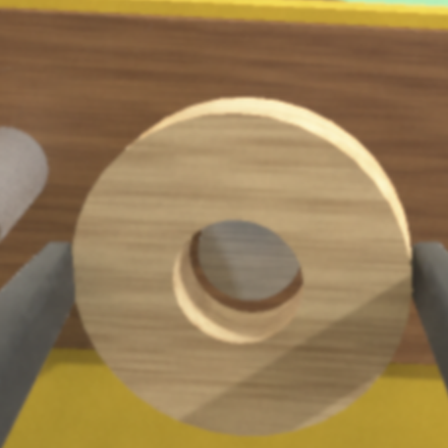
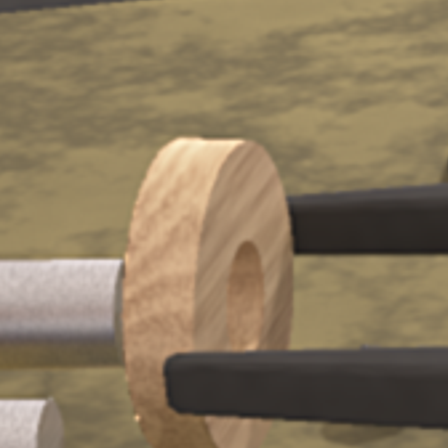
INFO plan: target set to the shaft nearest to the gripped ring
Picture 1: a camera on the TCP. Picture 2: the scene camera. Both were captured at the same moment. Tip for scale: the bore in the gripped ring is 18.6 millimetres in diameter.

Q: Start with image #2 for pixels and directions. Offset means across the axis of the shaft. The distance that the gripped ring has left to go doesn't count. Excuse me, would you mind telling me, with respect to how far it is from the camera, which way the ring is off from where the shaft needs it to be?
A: Too near the camera
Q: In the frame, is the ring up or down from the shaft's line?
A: It's up from the line in the frame.
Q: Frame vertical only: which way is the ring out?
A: Toward the top
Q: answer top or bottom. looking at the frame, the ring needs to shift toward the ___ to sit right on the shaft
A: bottom
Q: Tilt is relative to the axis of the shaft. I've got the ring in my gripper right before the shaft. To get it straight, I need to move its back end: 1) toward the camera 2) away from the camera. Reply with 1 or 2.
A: 2
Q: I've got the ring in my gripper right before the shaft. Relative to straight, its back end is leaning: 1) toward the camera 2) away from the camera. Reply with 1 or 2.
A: 1
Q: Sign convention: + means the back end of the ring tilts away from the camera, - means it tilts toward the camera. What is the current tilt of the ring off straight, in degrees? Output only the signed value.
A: -7
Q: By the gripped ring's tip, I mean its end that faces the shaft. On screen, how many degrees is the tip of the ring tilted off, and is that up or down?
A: 3°, up
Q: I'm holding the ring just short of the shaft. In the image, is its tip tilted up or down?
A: Up
